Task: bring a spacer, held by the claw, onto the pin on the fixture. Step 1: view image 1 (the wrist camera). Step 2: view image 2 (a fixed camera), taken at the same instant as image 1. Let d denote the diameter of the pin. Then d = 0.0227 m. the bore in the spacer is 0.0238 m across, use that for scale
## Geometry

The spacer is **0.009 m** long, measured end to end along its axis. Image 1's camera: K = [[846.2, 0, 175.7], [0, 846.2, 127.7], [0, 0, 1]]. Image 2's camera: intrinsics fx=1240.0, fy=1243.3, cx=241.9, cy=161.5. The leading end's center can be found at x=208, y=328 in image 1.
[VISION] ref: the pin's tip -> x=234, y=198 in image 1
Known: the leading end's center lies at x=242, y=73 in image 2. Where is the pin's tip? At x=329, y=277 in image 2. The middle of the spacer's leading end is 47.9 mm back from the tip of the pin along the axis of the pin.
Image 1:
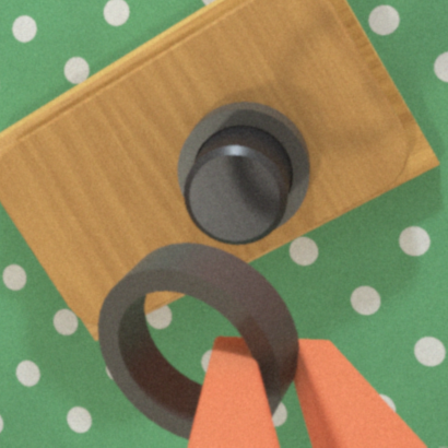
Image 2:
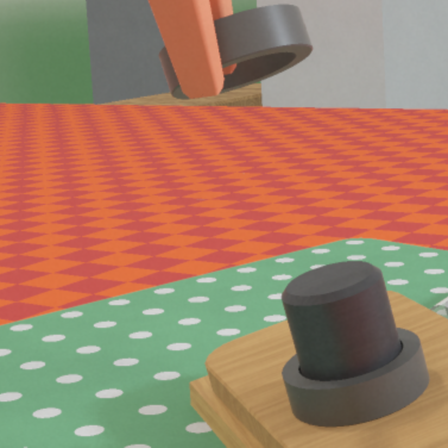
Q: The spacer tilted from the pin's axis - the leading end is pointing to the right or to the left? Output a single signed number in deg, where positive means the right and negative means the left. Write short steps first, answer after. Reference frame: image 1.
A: Leading end at x=208, y=328
10 mm back along its center line: x=181, y=363
If it were straight, that would be at x=199, y=358
The difference has a component of 16.2 px to the left
At about 6.59 px/mm, that's 16.2 / 6.59 = 2.5 mm
Its tail end leans asin(2.5 / 10) = 14° that way, so its leading end points to the right
=> 14

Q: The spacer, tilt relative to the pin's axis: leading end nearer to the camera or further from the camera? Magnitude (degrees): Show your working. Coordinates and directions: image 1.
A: Leading end at x=208, y=328
10 mm back along its center line: x=181, y=363
If it were straight, that would be at x=199, y=358
The difference has a component of 12.5 px further from the camera
At about 5.86 px/mm, that's 12.5 / 5.86 = 2.1 mm
Its tail end leans asin(2.1 / 10) = 12° that way, so its leading end points nearer to the camera
=> Nearer, 12°

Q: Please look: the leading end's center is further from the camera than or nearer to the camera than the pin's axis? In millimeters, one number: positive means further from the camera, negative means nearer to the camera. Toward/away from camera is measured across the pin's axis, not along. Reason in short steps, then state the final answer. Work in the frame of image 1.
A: Image 1: leading end at x=208, y=328, pin at x=234, y=198
Image 2: leading end at x=242, y=73, pin at x=329, y=277
Let g be the gap along the axis, d the offset away from image 1's camera, and s the offset to the right in image 1
s ≈ 2.6 mm
In image 1 it looks 21.3 mm out along the axis: 0.33 g + 0.94 d - 0.02 s = 21.3
In image 2 it looks 45.9 mm out along the axis: 0.95 g + 0.15 d - 0.26 s = 45.9
Solving: g = 48.1 mm, d = 5.8 mm
=> 5.8
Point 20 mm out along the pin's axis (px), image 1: x=223, y=230
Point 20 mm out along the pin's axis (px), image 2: x=306, y=191
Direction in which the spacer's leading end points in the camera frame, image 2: [0.31, 0.94, -0.13]
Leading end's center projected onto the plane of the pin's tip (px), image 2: x=300, y=284
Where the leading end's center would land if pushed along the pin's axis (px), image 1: x=238, y=227

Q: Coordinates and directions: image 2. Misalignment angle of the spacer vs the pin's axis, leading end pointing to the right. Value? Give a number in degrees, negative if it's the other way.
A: 3

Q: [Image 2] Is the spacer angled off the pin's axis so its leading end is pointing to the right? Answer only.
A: Yes
